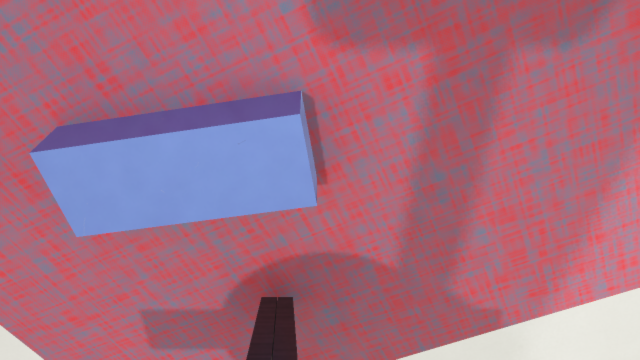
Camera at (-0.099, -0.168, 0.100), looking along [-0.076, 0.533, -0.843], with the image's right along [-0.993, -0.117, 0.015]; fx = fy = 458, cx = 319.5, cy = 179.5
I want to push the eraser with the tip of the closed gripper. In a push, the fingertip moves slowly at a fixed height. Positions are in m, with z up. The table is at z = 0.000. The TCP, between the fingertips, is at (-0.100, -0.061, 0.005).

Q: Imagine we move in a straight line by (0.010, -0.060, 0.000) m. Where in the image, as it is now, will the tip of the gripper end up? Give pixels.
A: (251, 123)

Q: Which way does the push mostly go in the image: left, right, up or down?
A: up

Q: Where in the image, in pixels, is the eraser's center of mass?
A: (185, 165)

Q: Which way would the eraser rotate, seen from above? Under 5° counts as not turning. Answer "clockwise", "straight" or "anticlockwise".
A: anticlockwise
